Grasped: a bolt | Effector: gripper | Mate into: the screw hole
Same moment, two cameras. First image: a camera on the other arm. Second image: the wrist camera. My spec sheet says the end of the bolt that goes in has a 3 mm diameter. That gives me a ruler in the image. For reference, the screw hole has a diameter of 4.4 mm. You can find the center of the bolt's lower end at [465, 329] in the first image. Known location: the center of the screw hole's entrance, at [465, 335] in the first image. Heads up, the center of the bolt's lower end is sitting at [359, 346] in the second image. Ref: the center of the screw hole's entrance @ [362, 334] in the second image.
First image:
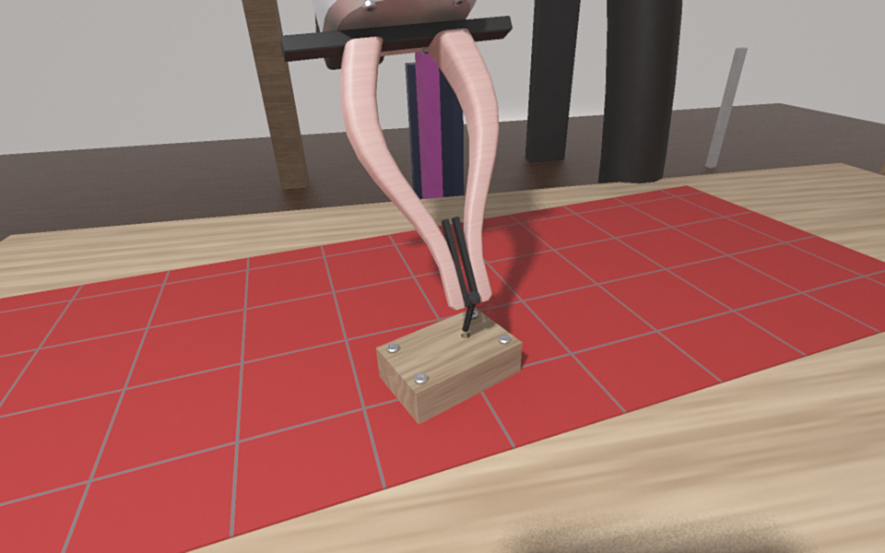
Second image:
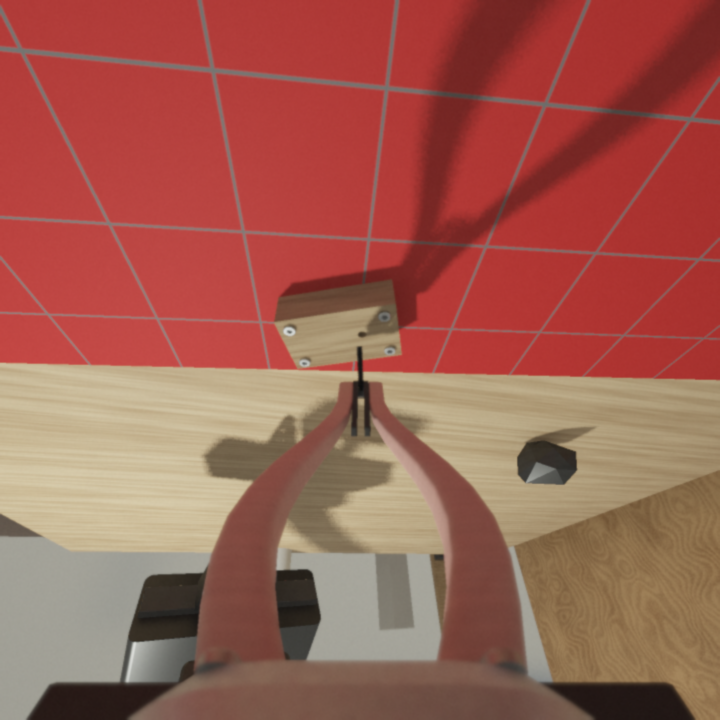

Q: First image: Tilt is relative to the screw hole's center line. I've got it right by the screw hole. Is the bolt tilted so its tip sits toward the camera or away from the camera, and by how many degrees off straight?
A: Tip away from the camera, 18.4°
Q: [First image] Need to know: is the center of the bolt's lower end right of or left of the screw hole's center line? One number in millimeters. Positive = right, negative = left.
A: 0
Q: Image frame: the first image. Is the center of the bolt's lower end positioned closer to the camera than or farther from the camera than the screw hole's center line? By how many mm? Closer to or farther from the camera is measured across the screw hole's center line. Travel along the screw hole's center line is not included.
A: Closer, 3 mm
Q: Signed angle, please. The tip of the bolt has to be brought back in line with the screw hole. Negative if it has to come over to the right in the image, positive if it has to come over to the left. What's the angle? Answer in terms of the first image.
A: -9.1°
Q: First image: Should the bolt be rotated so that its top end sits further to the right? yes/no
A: no
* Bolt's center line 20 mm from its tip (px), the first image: [472, 301]
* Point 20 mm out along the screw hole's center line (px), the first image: [465, 298]
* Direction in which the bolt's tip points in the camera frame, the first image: [-0.12, 0.66, 0.74]
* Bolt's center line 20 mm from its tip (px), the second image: [361, 389]
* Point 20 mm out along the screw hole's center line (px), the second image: [364, 368]
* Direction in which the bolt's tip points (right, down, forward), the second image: [-0.04, -0.94, 0.33]
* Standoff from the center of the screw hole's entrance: 5 mm
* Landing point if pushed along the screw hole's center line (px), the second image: [359, 338]
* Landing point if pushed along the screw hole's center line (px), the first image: [465, 339]
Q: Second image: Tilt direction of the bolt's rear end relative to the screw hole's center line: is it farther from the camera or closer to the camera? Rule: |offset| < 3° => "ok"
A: Farther
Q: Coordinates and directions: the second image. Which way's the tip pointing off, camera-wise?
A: Toward the camera.
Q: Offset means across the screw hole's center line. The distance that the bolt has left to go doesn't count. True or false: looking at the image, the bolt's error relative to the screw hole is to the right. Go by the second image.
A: False
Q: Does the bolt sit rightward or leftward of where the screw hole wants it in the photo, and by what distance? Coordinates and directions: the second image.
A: Leftward, 2 mm
